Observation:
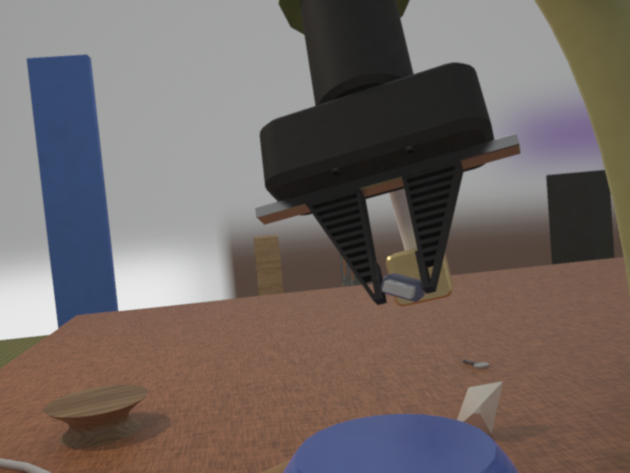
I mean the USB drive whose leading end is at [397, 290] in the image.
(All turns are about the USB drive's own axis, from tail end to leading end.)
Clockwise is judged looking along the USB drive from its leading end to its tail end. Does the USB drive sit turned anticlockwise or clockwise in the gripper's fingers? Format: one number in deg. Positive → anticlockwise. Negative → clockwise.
-29

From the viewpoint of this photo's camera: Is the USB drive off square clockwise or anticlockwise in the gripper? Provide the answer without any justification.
clockwise

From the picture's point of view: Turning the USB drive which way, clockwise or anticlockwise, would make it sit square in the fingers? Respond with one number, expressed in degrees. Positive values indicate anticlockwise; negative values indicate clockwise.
29

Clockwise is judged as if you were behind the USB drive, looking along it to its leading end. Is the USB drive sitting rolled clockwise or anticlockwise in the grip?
anticlockwise

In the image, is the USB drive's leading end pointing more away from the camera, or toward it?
toward
